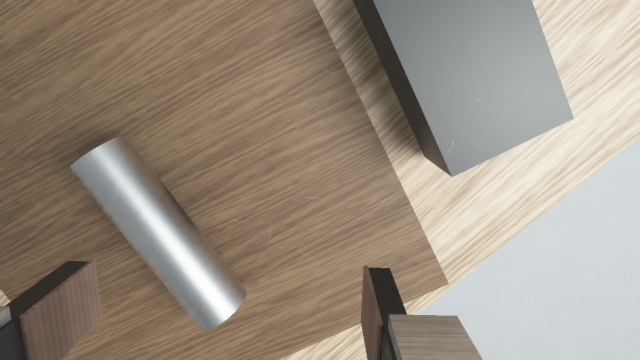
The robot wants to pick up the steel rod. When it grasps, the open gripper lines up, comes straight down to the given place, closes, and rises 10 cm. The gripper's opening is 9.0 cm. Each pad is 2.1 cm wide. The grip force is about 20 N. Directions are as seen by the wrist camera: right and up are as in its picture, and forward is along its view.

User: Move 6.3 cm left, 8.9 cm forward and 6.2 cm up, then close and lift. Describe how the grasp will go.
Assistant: It slips out as the fingers close.

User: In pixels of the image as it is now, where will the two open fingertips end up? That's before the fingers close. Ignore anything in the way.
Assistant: (75, 136) and (234, 139)

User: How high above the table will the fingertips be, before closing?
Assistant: 1.9 cm

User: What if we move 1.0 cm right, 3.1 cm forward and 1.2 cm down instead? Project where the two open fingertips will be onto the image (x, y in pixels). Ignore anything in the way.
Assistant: (164, 297) and (377, 301)

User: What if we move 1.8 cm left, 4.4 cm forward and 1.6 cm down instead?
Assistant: (112, 296) and (311, 300)
